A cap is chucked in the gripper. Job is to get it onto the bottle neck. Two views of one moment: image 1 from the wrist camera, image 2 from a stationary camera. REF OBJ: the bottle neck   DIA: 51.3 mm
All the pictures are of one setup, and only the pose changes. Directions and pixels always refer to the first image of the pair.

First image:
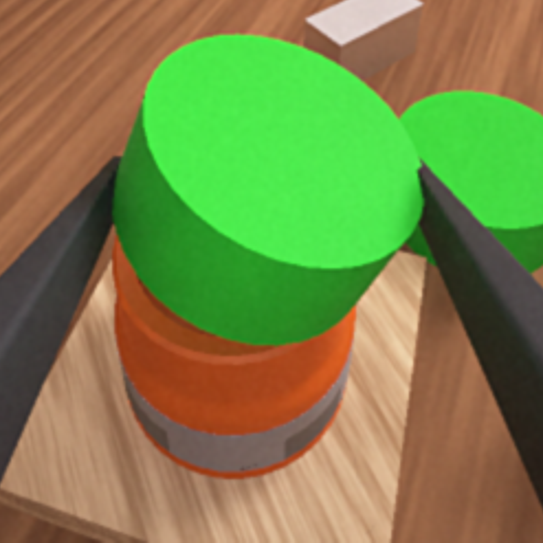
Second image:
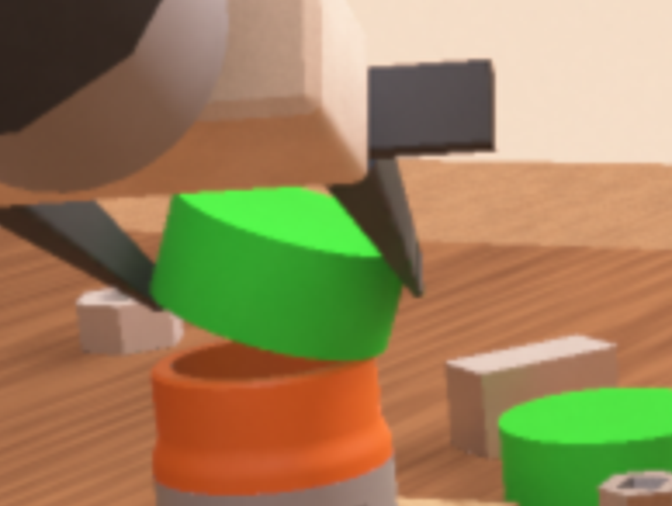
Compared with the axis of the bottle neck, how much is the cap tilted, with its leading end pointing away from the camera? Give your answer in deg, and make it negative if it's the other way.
1
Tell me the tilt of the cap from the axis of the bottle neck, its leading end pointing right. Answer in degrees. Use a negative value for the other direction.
-20
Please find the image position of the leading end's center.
[245, 214]
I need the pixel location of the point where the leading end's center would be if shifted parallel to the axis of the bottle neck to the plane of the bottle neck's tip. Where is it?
[245, 242]

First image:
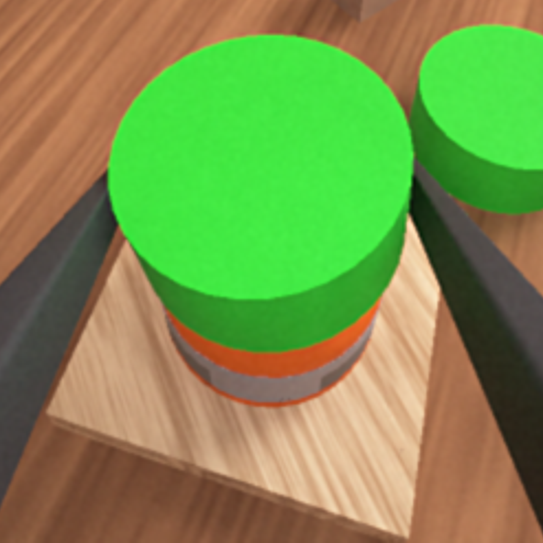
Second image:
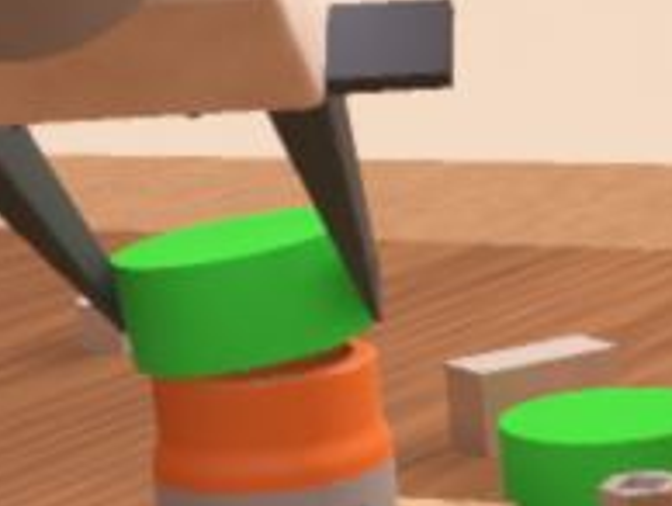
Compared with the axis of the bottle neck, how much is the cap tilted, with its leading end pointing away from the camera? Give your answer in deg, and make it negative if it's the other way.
1
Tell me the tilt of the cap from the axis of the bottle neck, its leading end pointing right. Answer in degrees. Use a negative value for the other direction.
6
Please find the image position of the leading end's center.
[270, 213]
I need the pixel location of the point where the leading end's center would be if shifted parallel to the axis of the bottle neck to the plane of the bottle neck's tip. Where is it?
[270, 224]

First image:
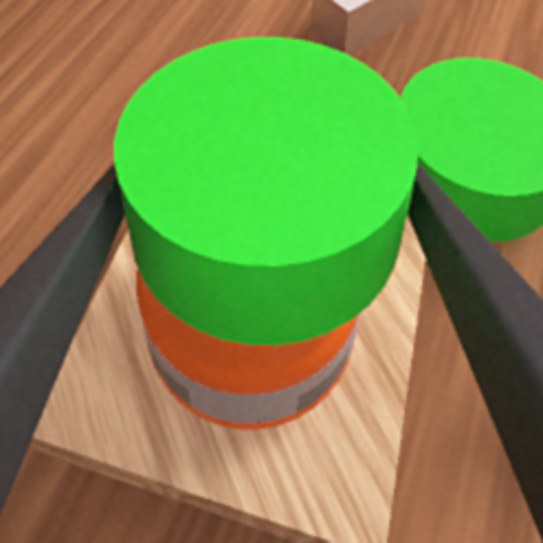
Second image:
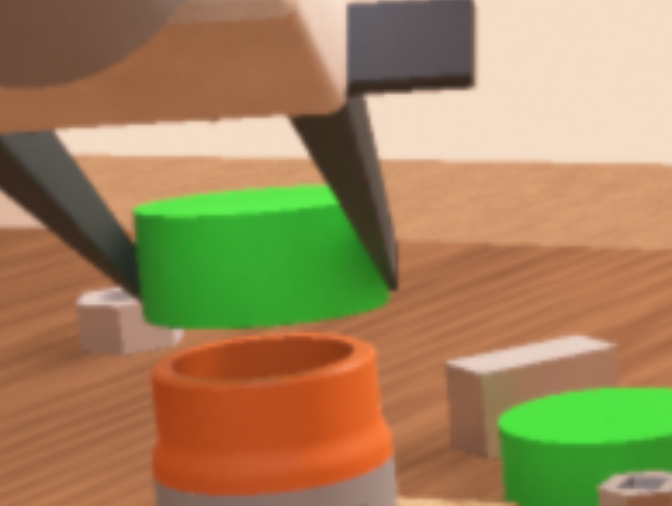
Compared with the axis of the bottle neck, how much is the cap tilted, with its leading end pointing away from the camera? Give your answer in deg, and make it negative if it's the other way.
-3
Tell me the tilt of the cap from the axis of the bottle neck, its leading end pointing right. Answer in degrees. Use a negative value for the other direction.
0
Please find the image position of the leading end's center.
[266, 215]
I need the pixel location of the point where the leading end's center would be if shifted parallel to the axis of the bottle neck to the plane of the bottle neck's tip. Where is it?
[265, 247]

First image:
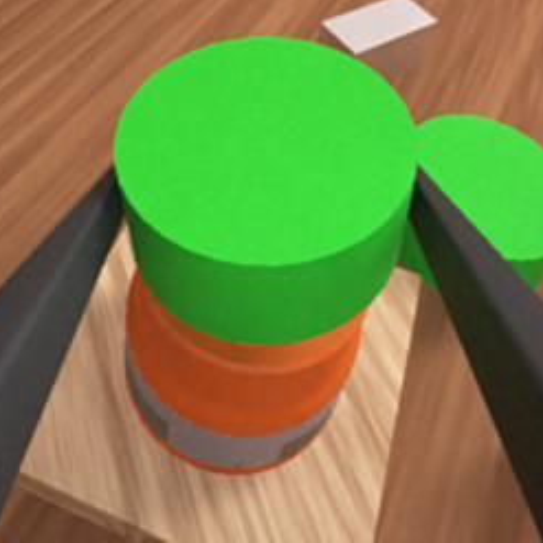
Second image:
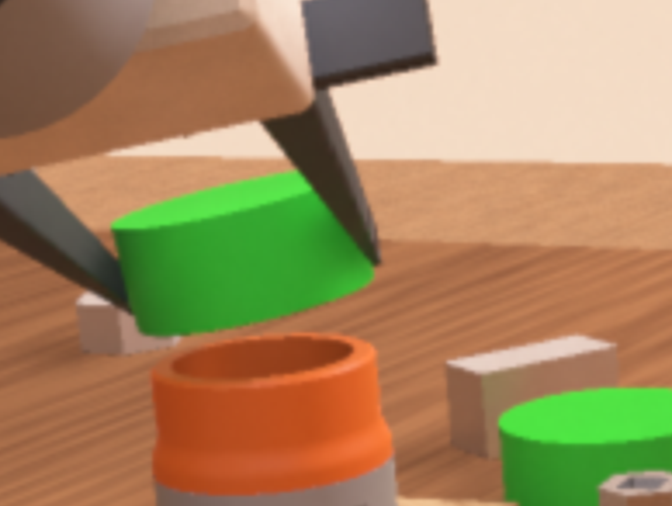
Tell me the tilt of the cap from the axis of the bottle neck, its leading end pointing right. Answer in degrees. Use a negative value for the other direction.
8
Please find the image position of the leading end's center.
[266, 215]
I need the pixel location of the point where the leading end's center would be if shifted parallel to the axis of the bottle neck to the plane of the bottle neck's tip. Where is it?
[257, 250]
